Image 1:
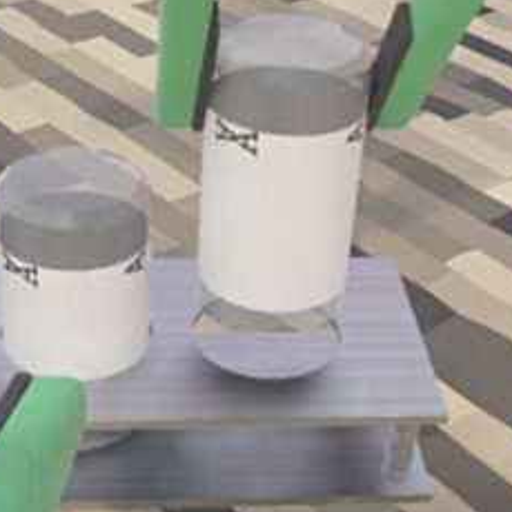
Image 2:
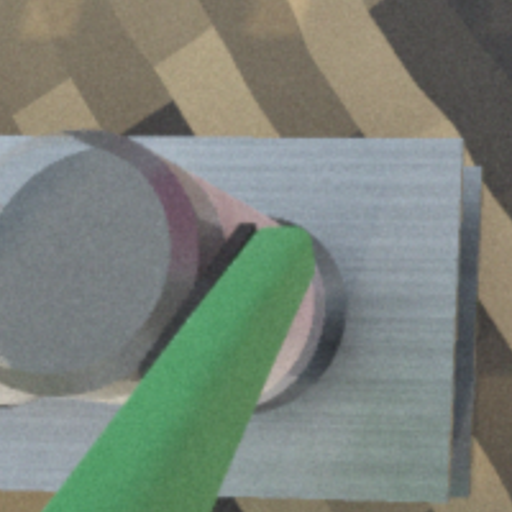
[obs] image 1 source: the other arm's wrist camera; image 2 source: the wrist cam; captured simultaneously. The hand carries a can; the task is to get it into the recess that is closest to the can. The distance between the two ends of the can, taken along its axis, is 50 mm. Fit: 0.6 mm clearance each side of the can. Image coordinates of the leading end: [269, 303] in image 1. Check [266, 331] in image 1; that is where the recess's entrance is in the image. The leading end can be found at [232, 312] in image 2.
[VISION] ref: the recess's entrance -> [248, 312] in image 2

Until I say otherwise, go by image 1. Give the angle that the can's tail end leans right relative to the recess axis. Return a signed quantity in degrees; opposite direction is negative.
0
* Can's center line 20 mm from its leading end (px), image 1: [277, 206]
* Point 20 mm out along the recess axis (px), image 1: [274, 237]
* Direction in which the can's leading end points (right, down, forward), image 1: [-0.05, 0.82, 0.58]
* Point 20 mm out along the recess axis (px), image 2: [196, 295]
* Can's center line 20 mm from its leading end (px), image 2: [175, 293]
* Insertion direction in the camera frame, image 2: [0.08, 0.22, 0.97]
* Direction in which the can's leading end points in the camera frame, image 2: [0.08, 0.22, 0.97]
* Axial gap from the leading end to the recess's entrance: 6.6 mm
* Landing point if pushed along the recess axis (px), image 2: [248, 317]
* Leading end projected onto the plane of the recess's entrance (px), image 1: [266, 333]
